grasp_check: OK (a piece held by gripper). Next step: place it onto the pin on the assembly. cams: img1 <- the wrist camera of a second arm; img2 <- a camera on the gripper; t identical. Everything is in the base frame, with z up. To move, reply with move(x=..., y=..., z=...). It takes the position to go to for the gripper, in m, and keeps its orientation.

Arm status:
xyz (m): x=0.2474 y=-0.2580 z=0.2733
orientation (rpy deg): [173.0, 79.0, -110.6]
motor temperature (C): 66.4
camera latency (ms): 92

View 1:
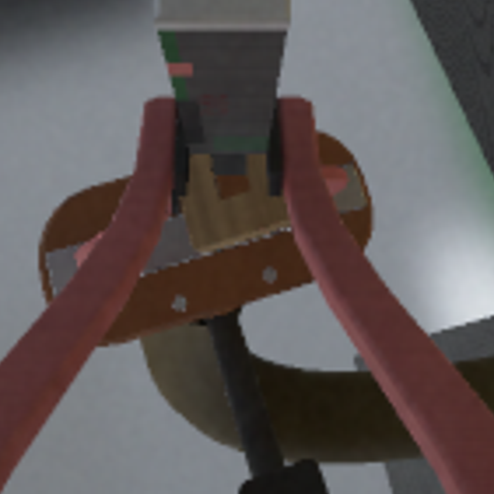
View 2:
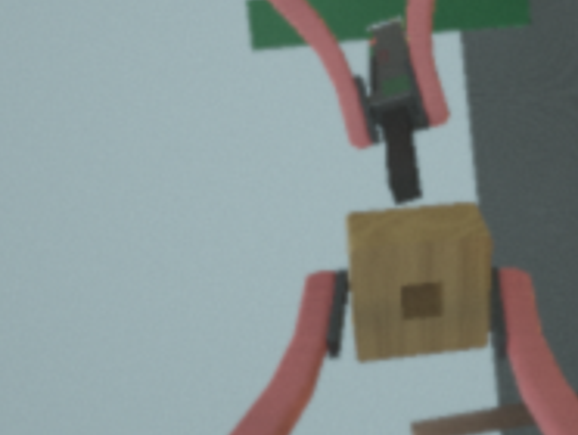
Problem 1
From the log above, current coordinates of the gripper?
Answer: x=0.2474 y=-0.2580 z=0.2733
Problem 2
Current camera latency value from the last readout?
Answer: 92 ms
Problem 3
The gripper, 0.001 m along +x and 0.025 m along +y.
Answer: move(x=0.2484, y=-0.2330, z=0.2733)
